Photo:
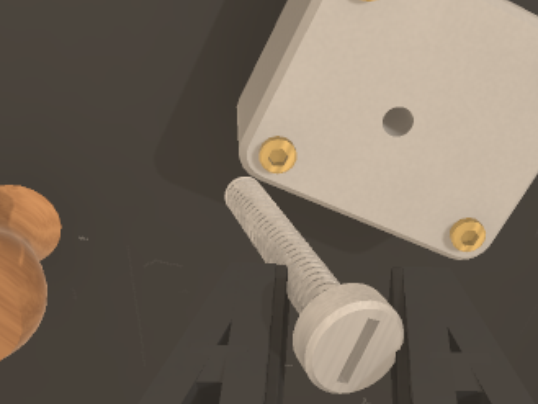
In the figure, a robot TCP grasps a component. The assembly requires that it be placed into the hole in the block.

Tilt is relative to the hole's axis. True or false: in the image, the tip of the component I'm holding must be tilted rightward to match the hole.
True
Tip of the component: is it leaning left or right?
Left.
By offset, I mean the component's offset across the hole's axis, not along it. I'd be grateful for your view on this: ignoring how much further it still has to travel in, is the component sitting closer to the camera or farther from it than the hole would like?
closer
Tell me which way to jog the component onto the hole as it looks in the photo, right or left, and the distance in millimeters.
Right, 20.3 millimeters
